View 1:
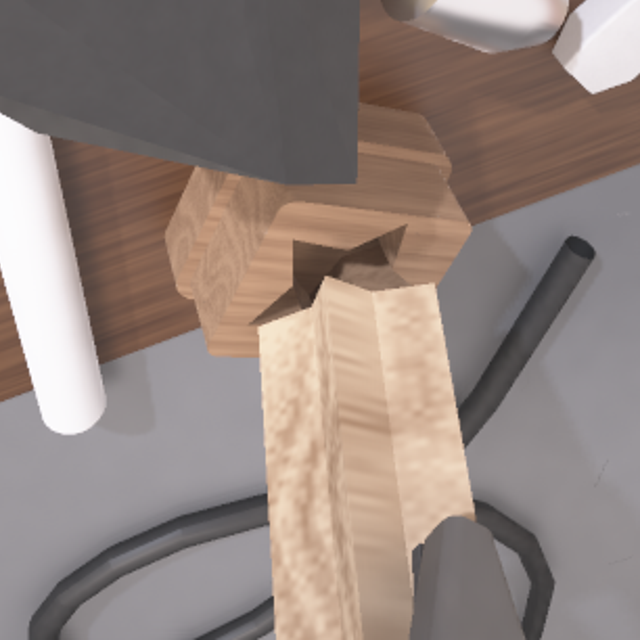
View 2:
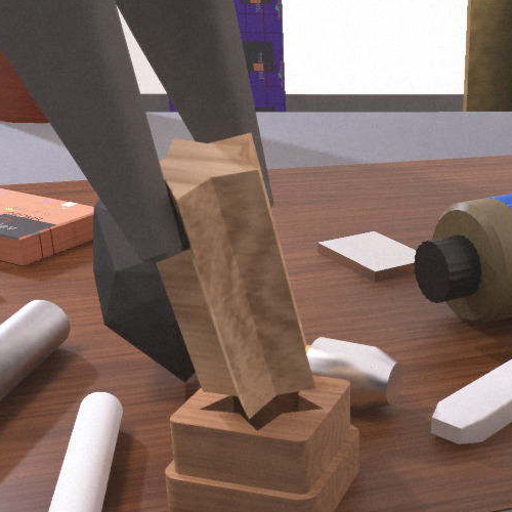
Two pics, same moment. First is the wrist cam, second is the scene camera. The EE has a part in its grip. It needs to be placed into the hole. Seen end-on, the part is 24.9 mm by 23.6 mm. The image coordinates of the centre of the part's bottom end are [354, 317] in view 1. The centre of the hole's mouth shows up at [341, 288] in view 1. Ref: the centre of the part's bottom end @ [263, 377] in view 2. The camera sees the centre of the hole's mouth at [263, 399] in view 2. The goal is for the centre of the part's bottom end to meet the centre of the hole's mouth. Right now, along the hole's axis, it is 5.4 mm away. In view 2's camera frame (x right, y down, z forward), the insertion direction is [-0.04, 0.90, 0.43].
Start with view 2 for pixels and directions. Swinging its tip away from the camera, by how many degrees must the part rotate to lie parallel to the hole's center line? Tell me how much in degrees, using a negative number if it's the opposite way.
-13
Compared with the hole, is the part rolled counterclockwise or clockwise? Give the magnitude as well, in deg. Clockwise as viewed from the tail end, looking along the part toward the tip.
9° clockwise
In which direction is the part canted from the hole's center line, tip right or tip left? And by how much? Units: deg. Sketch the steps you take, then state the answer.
Tip at [263, 377]
50 mm back along its center line: [200, 172]
If it were straight, that would be at [251, 146]
The difference has a component of 51.4 px left
At about 5.43 px/mm, that's 51.4 / 5.43 = 9.5 mm
Its tail end leans asin(9.5 / 50) = 11° that way, so its tip points right
=> 11° right
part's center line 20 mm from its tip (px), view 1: [371, 462]
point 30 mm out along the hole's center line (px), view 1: [415, 471]
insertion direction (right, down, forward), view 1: [-0.34, -0.59, 0.73]
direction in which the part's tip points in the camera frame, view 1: [-0.14, -0.77, 0.63]
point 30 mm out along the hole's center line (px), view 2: [257, 270]
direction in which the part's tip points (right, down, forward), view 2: [0.11, 0.76, 0.64]
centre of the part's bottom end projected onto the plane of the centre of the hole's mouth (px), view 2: [264, 399]
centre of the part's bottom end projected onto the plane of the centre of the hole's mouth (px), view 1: [342, 288]
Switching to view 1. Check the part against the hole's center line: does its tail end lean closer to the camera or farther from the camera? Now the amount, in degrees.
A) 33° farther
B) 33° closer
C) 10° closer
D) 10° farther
D
